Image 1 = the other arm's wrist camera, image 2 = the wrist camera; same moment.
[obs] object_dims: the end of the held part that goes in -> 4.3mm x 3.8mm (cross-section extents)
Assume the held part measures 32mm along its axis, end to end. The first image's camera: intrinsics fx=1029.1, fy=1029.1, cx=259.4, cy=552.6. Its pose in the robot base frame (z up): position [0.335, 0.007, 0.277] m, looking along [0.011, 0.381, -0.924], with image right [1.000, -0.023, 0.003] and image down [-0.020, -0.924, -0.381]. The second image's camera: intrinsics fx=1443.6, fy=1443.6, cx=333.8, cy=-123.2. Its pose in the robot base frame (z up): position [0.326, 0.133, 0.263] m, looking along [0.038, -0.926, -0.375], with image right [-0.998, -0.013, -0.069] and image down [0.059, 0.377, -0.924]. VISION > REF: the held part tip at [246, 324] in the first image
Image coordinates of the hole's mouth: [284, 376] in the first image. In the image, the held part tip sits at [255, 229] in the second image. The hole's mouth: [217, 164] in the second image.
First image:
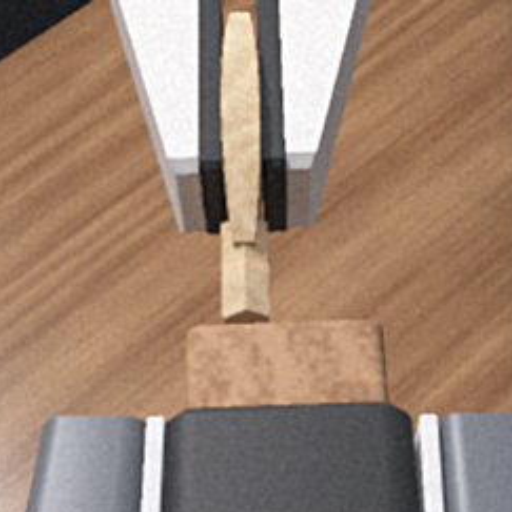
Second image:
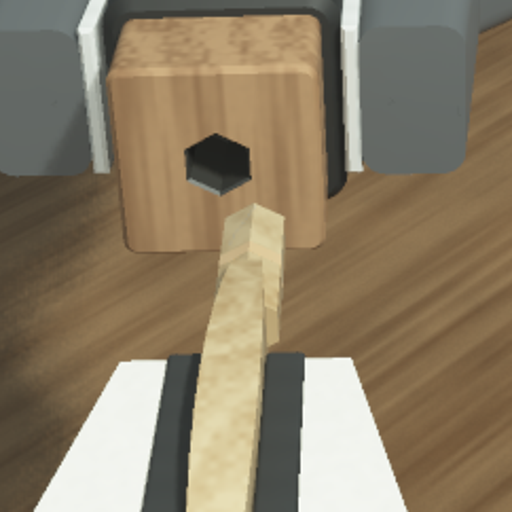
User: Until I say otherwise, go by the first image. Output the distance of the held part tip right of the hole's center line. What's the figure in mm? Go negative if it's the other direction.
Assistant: -2.9

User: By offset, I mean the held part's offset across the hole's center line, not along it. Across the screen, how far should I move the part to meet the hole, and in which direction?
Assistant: 2.9 mm to the right

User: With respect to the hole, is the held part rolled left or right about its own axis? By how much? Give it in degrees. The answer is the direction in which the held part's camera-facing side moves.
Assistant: 0°

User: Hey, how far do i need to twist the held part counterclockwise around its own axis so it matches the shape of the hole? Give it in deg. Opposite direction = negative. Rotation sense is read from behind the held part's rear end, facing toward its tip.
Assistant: 0

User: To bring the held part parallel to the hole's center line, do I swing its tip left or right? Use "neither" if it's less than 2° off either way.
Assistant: neither

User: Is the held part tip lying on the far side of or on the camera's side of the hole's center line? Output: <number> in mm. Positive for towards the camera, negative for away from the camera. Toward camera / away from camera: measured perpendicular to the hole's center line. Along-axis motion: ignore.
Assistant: -1.2

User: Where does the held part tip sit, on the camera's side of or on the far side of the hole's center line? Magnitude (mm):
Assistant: far side, 1.2 mm
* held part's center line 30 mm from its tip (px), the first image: [240, 52]
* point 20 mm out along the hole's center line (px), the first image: [276, 175]
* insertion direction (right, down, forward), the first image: [0.02, 0.92, -0.39]
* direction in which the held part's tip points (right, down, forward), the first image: [0.02, 0.92, -0.39]
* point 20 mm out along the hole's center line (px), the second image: [186, 371]
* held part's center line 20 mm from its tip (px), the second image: [231, 466]
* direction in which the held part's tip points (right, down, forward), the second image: [0.01, -0.38, 0.92]
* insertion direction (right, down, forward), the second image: [0.01, -0.38, 0.92]
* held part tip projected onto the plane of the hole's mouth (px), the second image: [261, 178]
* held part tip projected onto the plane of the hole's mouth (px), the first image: [248, 385]
